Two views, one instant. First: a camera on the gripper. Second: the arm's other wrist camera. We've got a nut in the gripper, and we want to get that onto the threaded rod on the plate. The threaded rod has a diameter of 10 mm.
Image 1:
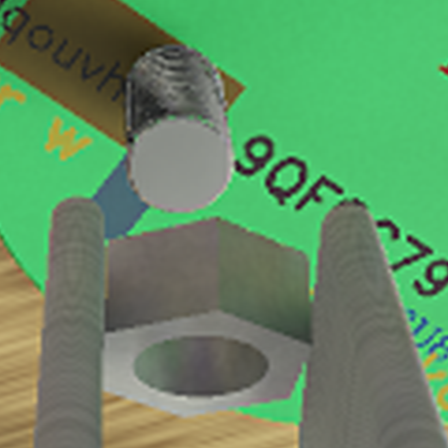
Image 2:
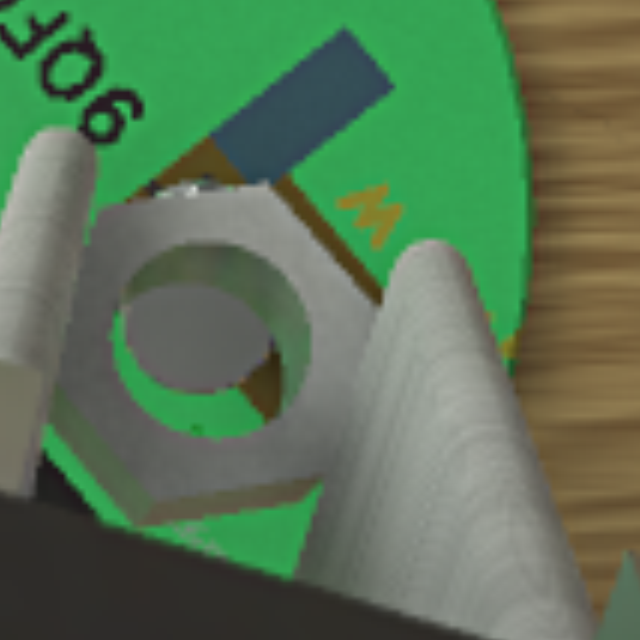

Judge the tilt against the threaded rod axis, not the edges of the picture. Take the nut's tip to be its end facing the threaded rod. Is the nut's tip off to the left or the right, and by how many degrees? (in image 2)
The left, 8°
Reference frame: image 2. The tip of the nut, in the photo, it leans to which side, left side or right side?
left
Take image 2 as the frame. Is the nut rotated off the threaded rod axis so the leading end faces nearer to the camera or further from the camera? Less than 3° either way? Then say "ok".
further
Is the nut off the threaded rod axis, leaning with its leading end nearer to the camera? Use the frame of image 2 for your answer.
no
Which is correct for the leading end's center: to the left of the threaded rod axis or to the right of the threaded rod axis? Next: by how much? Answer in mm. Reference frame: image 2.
left, 0.4 mm
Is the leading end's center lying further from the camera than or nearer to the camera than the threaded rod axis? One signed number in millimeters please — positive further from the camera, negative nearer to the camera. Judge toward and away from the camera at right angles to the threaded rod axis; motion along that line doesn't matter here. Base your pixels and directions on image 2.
-2.0
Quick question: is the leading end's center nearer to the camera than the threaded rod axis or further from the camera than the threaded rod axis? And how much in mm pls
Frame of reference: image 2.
nearer, 2.0 mm
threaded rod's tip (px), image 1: [180, 166]
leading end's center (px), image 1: [198, 274]
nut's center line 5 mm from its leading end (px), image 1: [199, 328]
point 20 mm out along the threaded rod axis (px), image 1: [190, 269]
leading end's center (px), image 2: [189, 375]
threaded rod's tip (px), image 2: [198, 323]
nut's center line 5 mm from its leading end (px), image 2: [202, 354]
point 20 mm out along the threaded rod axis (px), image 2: [195, 424]
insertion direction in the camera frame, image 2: [0.07, -0.17, 0.98]
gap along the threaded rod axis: 17.4 mm
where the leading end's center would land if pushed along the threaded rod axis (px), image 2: [192, 292]
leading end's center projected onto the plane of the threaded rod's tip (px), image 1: [189, 185]
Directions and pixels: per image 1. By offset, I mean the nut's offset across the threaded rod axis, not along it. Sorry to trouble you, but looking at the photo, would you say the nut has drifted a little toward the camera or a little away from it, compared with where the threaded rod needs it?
away
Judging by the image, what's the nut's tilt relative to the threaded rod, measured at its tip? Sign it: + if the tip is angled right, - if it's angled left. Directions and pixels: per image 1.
4°
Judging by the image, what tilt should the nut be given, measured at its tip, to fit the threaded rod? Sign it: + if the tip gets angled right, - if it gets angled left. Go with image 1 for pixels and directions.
-4°
